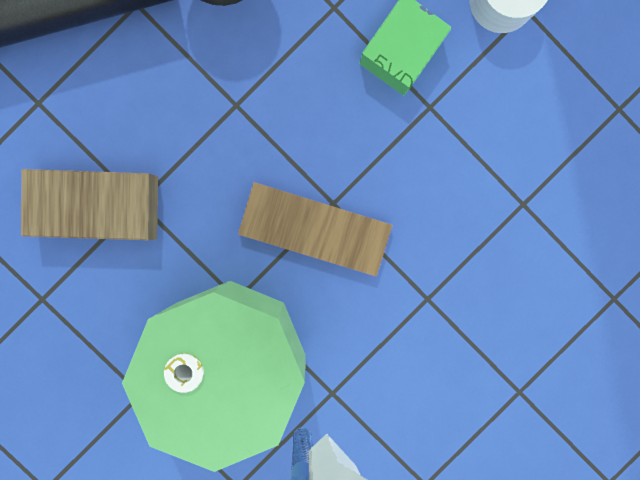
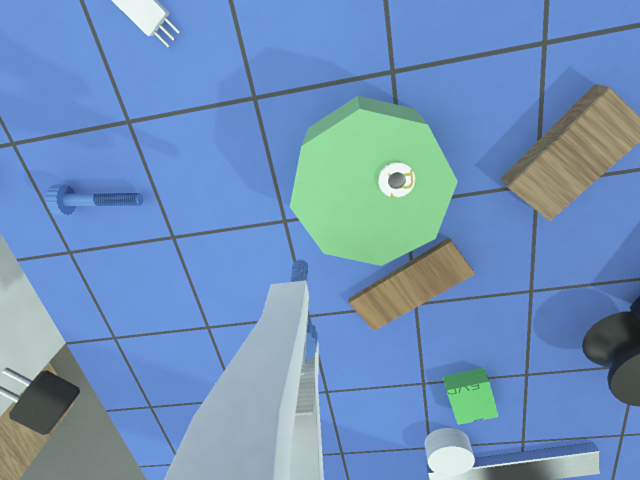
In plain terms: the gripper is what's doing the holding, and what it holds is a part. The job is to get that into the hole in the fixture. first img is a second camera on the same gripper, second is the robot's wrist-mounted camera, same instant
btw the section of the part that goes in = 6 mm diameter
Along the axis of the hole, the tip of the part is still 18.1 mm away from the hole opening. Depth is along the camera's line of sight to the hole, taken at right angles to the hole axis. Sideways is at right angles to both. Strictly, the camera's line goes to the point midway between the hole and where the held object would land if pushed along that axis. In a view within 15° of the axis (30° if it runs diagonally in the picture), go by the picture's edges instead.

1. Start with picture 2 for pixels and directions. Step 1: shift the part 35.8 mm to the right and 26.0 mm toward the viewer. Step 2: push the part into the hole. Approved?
No. Tilt the part's rear end 2.3° to the left and 3.0° toward the viewer, pivoting on its leading end. Then make that move, and slide it straight in.
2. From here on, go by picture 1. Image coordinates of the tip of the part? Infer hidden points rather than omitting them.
(302, 436)
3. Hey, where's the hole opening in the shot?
(183, 373)
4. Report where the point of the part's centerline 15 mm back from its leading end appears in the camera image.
(302, 460)
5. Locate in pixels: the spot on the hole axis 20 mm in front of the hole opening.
(162, 397)
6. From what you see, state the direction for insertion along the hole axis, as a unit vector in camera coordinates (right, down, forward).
[-0.02, -0.03, 1.00]
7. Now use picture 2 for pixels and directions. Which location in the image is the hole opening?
(396, 180)
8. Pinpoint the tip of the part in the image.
(300, 265)
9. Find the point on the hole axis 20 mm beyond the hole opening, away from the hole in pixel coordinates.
(403, 201)
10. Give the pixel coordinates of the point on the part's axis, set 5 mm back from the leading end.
(299, 273)
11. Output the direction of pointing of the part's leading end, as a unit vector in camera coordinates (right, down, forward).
[0.02, -0.51, 0.86]
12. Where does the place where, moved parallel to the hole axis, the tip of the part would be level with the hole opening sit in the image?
(304, 242)
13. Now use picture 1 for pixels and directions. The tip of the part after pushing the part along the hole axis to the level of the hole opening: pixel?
(303, 410)
